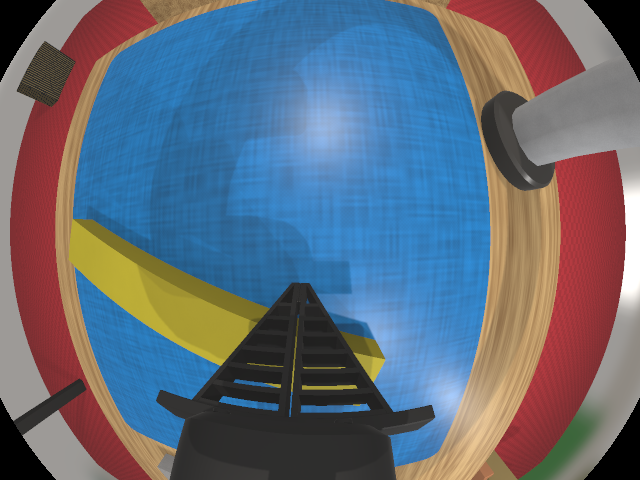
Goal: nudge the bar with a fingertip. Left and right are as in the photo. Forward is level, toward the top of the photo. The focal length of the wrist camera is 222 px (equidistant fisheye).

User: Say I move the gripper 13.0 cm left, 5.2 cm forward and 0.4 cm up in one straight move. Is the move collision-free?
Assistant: Yes

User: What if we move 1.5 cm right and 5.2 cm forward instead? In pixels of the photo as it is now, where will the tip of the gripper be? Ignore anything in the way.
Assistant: (327, 198)

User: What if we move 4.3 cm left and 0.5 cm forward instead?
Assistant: (230, 278)

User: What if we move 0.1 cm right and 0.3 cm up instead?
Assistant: (302, 290)

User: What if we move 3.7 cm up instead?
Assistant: (294, 311)

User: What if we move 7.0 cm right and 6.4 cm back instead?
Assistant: (404, 372)
